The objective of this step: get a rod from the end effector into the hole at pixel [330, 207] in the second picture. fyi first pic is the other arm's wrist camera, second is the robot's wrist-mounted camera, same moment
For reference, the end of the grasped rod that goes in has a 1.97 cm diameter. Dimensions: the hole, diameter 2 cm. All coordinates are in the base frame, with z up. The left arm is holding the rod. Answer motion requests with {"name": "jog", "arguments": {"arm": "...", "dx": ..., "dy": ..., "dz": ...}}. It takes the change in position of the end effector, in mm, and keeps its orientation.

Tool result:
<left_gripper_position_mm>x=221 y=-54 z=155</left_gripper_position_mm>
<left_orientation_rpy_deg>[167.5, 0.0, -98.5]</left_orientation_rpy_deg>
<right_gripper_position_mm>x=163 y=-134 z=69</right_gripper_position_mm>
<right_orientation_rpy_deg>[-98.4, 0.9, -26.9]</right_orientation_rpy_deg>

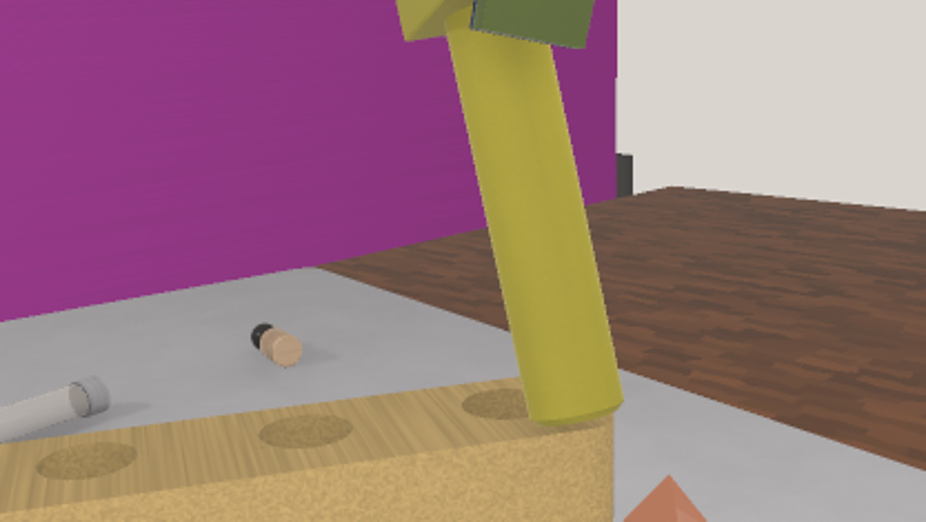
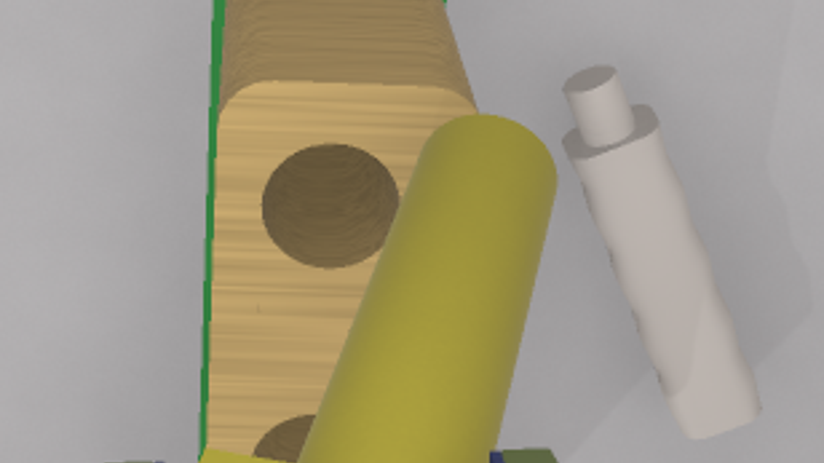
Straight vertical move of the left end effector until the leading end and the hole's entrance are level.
{"name": "jog", "arguments": {"arm": "left", "dx": 0, "dy": 0, "dz": -3}}
